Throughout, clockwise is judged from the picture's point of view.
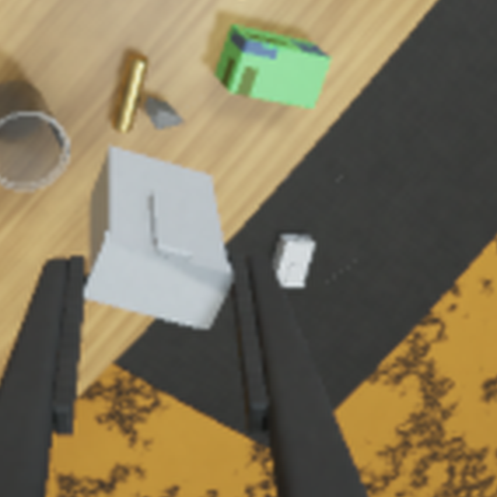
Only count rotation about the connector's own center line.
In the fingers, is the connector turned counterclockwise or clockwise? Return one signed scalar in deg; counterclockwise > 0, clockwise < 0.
-21

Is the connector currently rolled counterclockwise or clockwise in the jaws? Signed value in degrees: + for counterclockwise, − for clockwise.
-21
